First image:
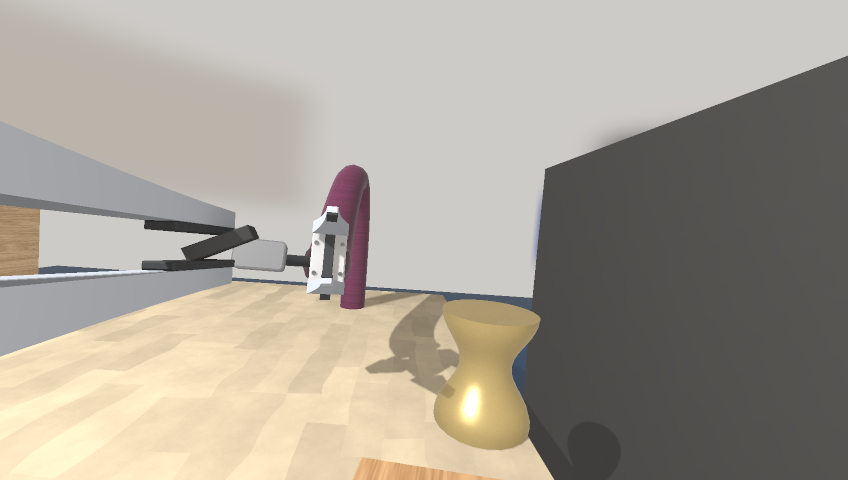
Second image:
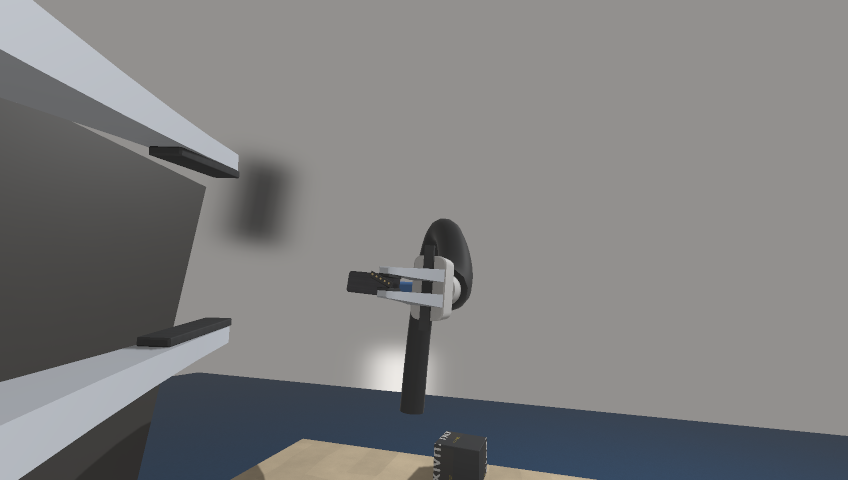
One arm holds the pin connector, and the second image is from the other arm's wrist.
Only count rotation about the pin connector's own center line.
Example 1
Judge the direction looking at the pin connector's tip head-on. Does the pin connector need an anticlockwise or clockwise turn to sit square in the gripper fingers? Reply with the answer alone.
anticlockwise
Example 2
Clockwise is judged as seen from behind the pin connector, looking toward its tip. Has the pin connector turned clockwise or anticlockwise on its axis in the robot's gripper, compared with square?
anticlockwise
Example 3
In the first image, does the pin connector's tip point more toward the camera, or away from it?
away
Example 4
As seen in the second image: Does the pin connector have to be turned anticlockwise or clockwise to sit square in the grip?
anticlockwise
